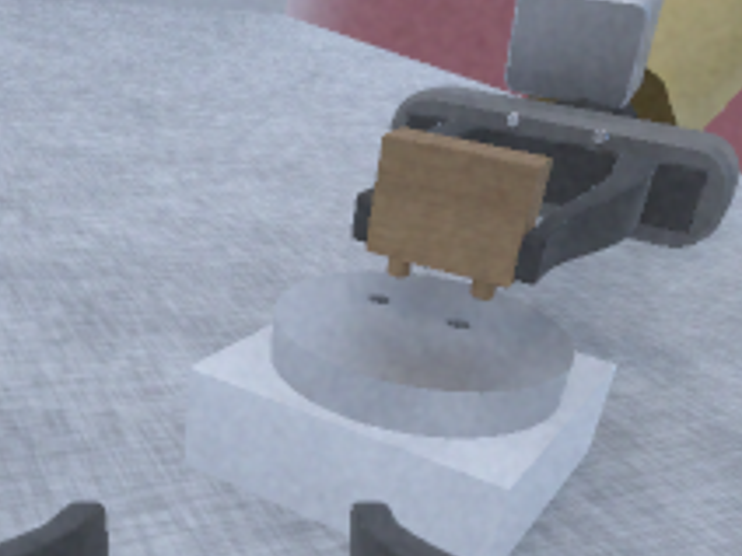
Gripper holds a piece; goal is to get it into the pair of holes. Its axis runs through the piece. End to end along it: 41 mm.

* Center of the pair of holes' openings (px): (418, 311)
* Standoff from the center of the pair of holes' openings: 9.9 mm
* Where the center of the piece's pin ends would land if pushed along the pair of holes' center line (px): (432, 315)
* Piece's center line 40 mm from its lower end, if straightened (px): (466, 148)
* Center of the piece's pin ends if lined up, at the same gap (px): (424, 281)

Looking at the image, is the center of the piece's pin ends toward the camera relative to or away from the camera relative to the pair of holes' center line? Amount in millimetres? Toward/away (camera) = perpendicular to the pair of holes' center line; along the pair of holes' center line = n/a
Unclear from this view: probably between 9.0 mm toward and 4.0 mm away. A closer look or another angle would help.

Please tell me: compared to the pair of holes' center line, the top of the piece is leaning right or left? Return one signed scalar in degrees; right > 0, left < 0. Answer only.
0
